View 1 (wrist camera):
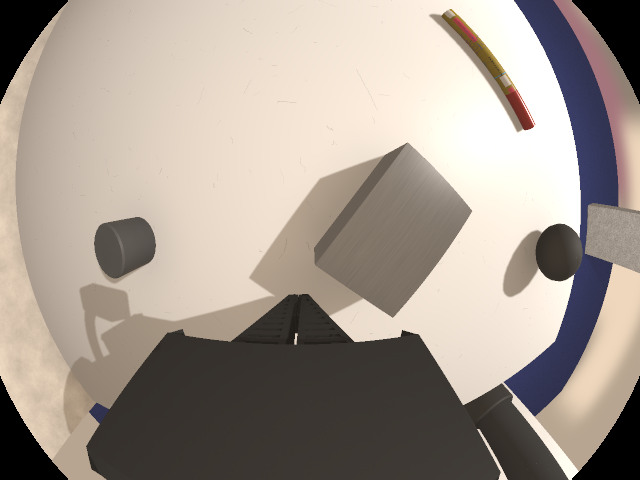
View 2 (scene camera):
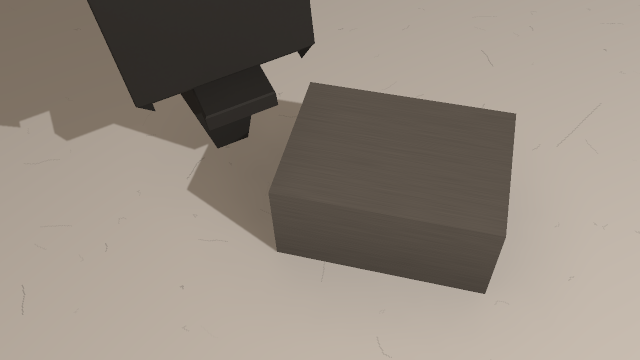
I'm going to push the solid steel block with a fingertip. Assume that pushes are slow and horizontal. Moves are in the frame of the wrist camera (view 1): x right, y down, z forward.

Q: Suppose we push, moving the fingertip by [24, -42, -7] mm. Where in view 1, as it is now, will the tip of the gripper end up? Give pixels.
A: [336, 240]

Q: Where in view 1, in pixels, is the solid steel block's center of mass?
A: [391, 230]

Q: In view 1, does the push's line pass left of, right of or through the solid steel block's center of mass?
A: Left of it

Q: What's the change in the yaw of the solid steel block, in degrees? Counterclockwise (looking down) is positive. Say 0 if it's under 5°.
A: -17

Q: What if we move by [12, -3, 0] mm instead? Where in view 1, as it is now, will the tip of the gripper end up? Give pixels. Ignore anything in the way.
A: [318, 299]

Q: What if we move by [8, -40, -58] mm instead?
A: [304, 245]

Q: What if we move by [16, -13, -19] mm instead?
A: [324, 291]

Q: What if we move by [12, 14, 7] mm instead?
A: [317, 319]
